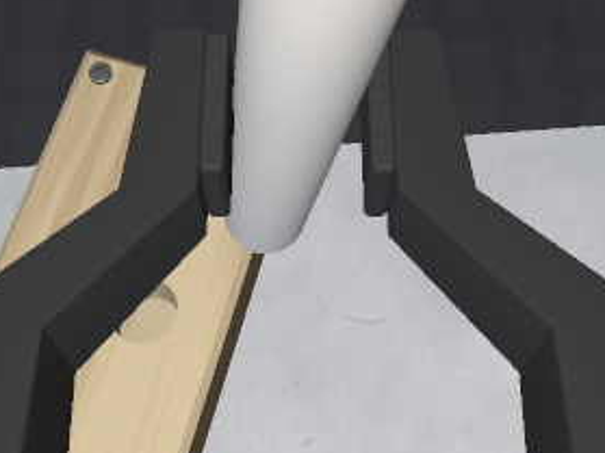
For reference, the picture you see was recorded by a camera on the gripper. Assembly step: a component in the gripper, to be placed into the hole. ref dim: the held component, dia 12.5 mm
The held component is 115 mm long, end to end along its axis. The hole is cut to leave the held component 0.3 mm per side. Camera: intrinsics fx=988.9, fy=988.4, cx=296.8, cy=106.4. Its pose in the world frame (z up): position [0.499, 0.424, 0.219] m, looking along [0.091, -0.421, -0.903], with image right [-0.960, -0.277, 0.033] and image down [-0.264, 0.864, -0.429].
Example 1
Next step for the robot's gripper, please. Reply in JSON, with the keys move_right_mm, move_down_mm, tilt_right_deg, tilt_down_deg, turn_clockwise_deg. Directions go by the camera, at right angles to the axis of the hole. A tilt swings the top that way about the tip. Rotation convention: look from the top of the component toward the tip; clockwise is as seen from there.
{"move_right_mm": -23.2, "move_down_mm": 4.6, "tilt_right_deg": -3, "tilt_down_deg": -7, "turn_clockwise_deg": 0}
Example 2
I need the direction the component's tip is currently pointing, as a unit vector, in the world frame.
[0.08, -0.10, -0.99]
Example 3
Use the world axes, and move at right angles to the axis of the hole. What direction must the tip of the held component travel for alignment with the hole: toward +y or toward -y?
+y
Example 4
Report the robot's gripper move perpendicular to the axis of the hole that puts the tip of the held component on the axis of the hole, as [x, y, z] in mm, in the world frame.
[21.0, 10.8, 0.0]
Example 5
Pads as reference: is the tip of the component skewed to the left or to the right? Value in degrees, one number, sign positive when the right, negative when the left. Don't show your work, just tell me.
-5
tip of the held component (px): (265, 213)
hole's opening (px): (143, 309)
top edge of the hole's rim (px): (145, 276)
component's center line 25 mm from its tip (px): (275, 173)
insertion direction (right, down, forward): [-0.03, 0.43, 0.90]
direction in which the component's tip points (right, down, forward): [-0.08, 0.31, 0.95]
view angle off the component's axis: 13 deg
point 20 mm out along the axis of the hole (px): (131, 281)
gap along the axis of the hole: 43.2 mm
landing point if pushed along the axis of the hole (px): (264, 287)
